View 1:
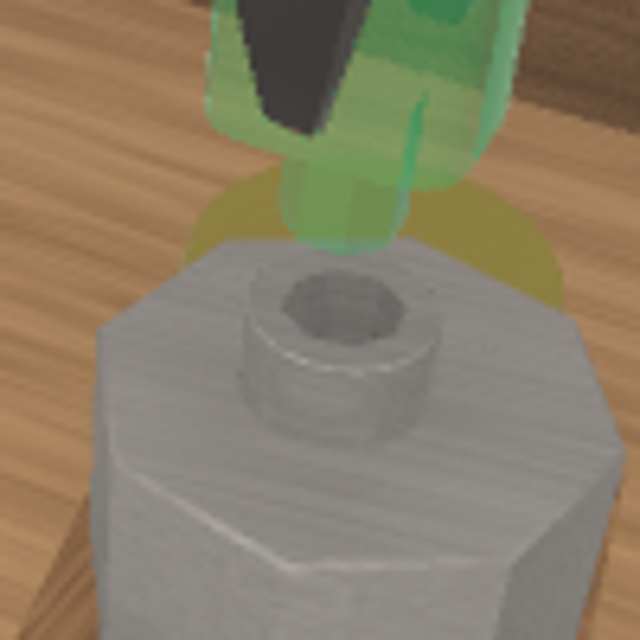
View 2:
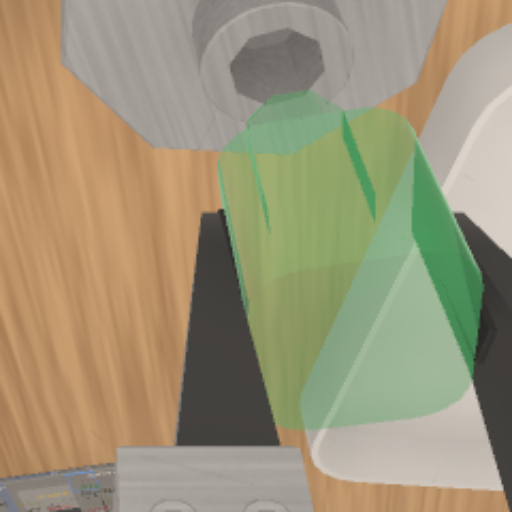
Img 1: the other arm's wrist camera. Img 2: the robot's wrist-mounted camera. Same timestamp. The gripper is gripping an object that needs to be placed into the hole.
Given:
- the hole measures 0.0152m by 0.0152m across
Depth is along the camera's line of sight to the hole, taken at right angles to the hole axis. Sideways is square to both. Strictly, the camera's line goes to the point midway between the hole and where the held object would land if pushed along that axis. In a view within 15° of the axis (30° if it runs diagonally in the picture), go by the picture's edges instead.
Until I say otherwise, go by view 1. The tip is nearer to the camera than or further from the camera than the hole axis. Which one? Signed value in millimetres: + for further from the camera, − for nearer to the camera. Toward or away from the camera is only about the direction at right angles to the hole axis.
0
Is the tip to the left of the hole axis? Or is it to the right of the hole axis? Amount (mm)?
2 mm left
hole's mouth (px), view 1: [344, 307]
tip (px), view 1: [341, 220]
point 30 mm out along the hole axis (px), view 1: [373, 109]
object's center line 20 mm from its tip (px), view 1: [360, 83]
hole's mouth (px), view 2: [277, 67]
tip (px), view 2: [293, 127]
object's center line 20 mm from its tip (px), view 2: [322, 217]
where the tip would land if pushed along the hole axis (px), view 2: [278, 77]
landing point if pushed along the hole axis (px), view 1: [330, 303]
